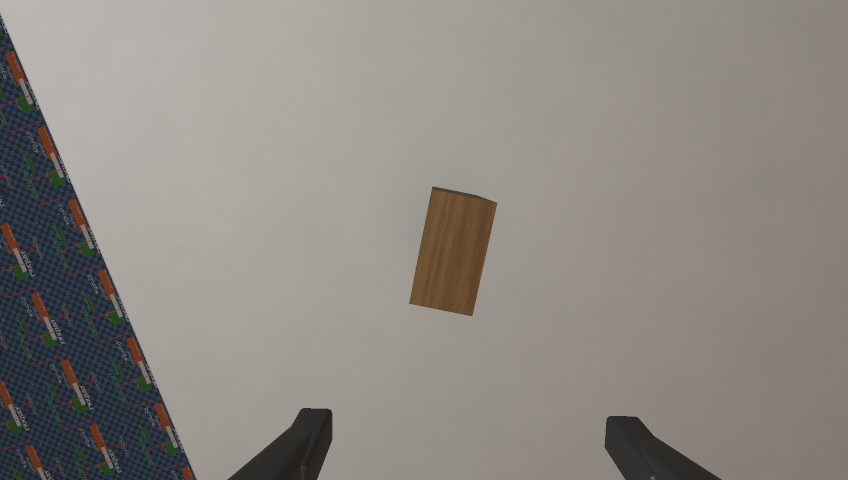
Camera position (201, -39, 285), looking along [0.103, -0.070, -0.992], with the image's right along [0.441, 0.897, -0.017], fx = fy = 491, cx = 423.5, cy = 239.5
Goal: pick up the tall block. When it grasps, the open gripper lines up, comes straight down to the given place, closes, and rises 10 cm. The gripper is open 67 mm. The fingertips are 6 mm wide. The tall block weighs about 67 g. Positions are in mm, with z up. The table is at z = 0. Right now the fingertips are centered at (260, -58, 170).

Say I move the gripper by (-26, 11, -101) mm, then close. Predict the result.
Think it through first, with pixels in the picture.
Open fingertips: (373, 252) and (523, 255)
Their height above the table: 69 mm
Way in: clear.
The fingers overlap it by 25 mm from their tips.
Width at the pads: 27 mm
Once gripped, the pads press on it about 10° from head-on.
Weight: about 67 g
Center of mass: (448, 239), 4 mm horizontally from the middle of where it's gripped
The pads can hold that.
Answer: It's held firmly, and lifts cleanly.
